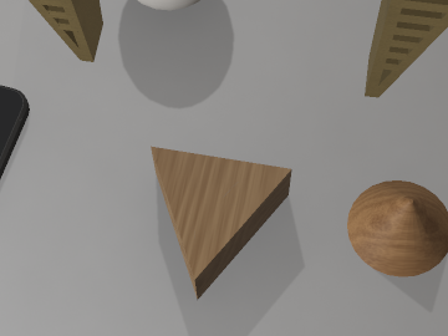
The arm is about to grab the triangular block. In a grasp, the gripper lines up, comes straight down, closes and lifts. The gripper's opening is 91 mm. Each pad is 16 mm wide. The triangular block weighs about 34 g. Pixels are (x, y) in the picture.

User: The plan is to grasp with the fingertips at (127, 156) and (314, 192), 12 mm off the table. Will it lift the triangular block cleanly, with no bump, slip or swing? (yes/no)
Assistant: yes
